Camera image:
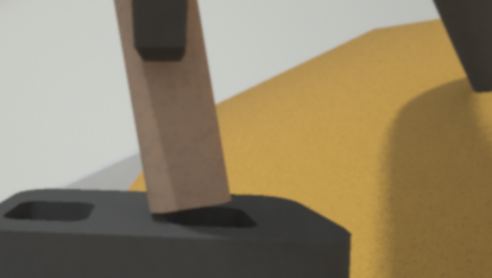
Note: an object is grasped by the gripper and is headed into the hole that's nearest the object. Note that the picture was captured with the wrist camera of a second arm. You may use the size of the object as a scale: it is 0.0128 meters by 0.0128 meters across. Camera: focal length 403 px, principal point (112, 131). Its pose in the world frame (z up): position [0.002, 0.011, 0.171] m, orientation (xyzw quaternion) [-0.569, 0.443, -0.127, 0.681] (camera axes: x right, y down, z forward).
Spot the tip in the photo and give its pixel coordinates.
(187, 199)
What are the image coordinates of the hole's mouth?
(207, 215)
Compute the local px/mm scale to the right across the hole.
6.1
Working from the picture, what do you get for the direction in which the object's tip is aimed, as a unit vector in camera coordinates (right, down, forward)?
[0.17, 0.99, 0.02]
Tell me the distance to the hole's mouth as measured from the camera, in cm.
7.1 cm
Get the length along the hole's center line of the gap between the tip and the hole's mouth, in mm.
2.6 mm
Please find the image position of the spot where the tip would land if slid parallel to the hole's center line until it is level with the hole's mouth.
(187, 215)
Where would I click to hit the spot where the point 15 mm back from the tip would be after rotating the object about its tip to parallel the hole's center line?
(189, 110)
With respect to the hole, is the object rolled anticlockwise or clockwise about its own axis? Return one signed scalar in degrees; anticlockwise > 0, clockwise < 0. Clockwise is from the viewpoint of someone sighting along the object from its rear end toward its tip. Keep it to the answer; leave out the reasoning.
0
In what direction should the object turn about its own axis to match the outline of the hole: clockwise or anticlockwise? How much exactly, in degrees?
0 degrees
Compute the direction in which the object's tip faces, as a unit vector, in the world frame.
[-0.21, 0.21, -0.95]
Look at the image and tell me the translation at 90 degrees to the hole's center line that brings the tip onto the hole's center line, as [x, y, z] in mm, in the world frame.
[1.8, -2.3, -1.6]
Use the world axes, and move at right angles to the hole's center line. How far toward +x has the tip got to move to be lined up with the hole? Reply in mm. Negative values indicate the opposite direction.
1.8
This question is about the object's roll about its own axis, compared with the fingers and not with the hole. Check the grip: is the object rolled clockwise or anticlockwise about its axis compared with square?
Anticlockwise
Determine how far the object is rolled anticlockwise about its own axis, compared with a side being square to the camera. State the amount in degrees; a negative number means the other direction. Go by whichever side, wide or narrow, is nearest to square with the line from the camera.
4
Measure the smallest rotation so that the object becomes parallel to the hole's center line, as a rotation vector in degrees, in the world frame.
[9, 6, -1]
